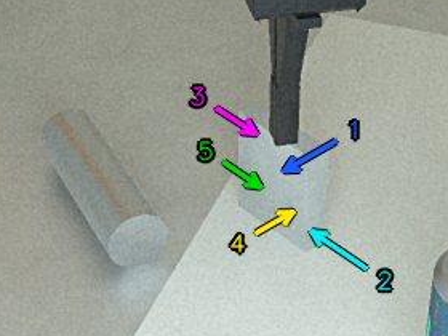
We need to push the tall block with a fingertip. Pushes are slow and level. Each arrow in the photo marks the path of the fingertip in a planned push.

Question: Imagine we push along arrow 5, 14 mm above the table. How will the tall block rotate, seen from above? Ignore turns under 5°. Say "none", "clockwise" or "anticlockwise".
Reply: none
